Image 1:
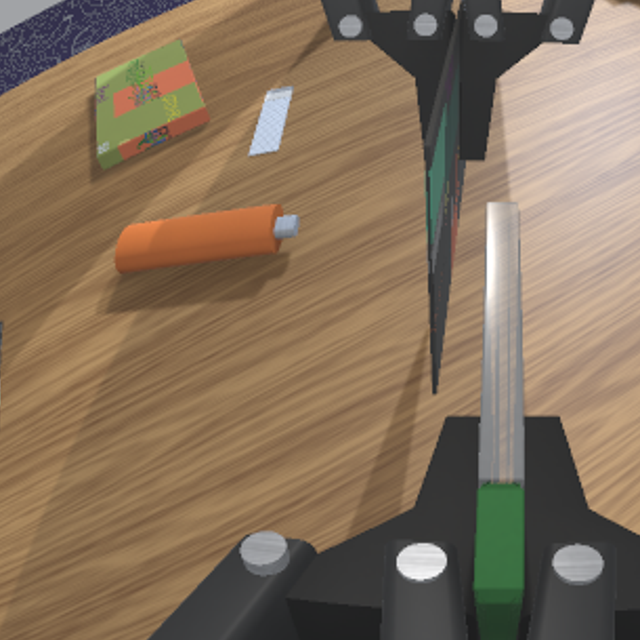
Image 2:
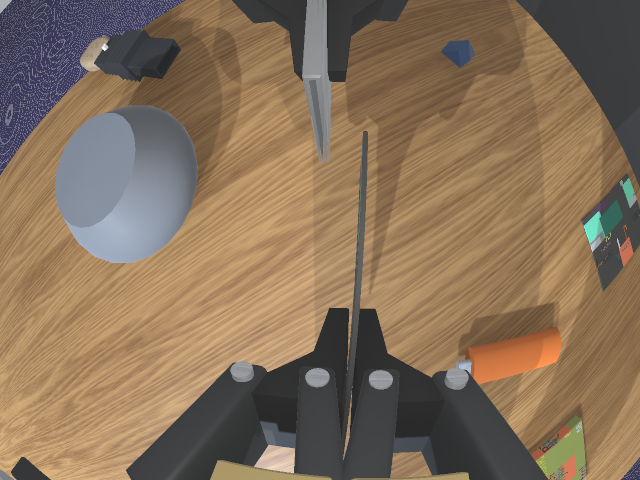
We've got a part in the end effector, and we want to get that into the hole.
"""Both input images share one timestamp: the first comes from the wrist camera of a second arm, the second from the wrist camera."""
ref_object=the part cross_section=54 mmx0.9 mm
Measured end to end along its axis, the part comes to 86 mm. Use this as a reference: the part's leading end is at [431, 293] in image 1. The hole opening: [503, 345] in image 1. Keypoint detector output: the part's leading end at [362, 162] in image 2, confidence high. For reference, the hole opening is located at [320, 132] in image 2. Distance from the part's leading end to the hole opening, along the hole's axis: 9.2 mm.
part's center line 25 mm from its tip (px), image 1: [445, 204]
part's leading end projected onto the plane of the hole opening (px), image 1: [426, 338]

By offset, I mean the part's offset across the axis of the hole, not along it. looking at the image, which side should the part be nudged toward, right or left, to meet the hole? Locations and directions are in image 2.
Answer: left

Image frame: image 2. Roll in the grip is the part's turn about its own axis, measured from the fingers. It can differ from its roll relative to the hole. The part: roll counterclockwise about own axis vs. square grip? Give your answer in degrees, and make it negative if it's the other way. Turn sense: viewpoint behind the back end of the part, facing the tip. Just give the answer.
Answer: 0
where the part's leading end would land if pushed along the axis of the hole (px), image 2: [362, 131]

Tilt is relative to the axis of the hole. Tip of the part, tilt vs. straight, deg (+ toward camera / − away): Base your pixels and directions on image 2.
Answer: 5°

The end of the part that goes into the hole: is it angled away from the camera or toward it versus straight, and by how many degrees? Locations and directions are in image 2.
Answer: Toward the camera, 5°
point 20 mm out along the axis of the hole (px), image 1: [503, 252]
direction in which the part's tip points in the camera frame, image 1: [-0.09, 0.66, -0.74]

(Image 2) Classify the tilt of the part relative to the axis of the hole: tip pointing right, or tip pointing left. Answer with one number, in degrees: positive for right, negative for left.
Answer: 1
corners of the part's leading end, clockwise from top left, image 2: [362, 133], [367, 133], [362, 177], [359, 177]
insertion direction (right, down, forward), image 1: [-0.06, 0.73, -0.68]

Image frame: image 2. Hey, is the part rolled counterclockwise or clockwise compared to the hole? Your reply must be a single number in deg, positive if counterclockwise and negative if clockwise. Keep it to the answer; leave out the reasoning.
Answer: 3
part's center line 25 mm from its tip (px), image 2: [358, 255]

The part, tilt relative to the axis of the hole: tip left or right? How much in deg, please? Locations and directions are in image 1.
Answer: left, 2°

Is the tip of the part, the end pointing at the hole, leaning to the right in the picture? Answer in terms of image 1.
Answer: No
